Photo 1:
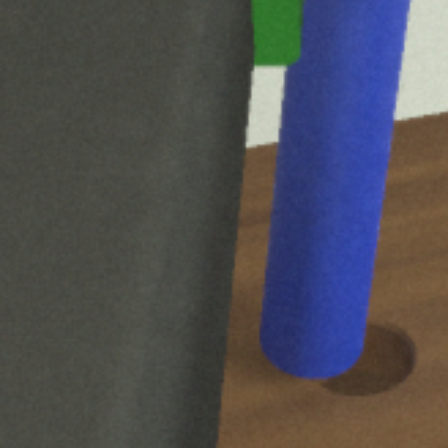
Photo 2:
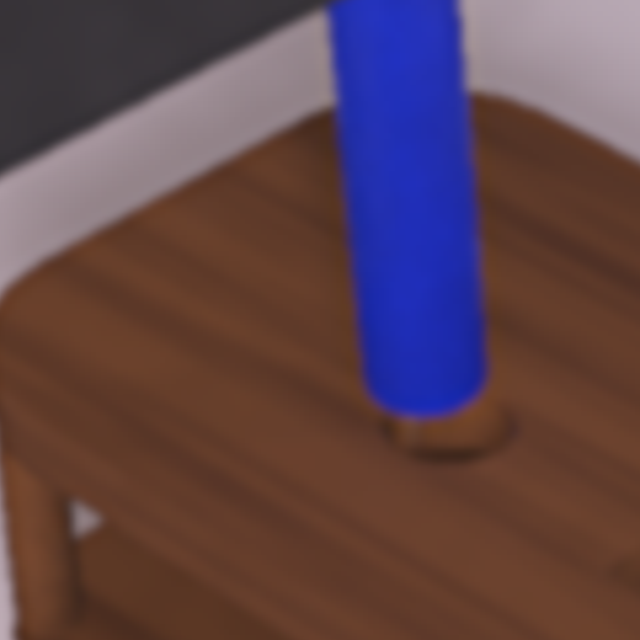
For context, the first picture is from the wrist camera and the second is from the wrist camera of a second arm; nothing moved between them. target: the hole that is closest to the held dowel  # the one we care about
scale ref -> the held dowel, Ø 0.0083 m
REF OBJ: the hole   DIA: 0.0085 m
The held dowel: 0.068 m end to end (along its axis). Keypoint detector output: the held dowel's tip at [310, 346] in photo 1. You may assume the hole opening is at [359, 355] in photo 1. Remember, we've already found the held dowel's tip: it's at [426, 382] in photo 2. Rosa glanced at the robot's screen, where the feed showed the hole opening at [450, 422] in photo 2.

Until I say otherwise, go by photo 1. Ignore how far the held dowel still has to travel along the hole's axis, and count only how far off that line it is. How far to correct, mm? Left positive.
-3.9 mm

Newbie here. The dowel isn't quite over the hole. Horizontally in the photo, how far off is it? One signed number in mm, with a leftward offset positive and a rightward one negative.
+3.9 mm

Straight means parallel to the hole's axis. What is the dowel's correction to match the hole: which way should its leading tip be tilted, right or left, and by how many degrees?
Right, 7 degrees

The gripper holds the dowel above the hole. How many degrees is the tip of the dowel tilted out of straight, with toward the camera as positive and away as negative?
-7°

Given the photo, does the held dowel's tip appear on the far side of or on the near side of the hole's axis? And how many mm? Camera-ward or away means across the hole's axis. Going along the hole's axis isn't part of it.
far side, 0.5 mm
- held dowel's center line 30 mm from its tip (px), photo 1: [346, 39]
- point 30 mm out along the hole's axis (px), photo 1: [350, 22]
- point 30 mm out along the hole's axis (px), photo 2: [441, 29]
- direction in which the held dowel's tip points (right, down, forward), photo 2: [0.02, 0.64, 0.77]
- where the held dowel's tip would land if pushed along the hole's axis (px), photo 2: [426, 390]
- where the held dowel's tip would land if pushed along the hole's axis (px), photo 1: [310, 353]

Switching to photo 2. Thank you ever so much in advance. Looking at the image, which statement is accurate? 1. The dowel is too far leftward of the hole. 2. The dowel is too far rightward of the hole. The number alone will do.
1

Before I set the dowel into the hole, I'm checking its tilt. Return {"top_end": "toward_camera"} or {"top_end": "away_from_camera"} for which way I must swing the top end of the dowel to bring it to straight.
{"top_end": "away_from_camera"}

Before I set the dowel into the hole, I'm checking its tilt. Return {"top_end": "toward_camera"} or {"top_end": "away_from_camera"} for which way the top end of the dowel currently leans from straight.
{"top_end": "toward_camera"}
